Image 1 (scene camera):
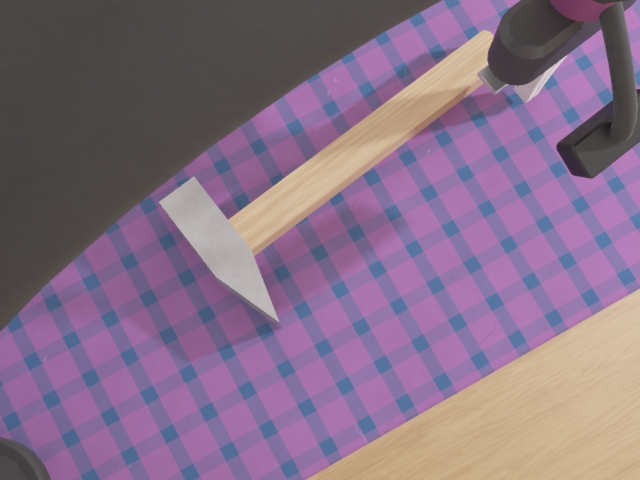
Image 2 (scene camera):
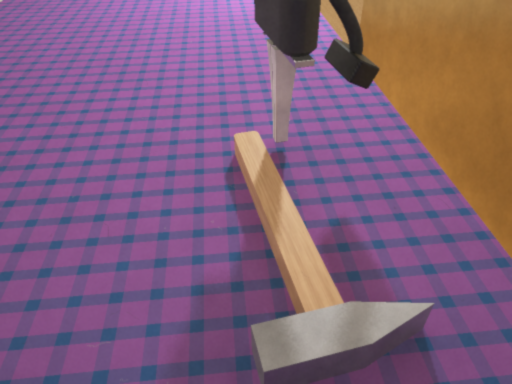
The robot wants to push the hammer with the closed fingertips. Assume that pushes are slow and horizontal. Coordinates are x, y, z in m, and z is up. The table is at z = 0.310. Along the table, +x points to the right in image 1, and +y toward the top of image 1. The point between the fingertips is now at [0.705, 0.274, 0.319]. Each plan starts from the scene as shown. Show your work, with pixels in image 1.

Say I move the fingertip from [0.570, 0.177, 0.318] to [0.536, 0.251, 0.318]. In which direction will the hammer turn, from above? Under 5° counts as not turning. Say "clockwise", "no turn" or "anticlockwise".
Center of mass: [237, 233]
Path: [345, 218] to [299, 122]
Looking along the push, its line passes 0.076 m right of the center of mass.
Pushing on the right turns it counterclockwise.
Answer: anticlockwise

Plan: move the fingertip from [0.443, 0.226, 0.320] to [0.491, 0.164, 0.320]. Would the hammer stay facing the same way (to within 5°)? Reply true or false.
Center of mass: [237, 233]
Path: [173, 153] to [236, 234]
The line of the push goes through the center of mass.
That leaves almost no lever to turn it.
Answer: true
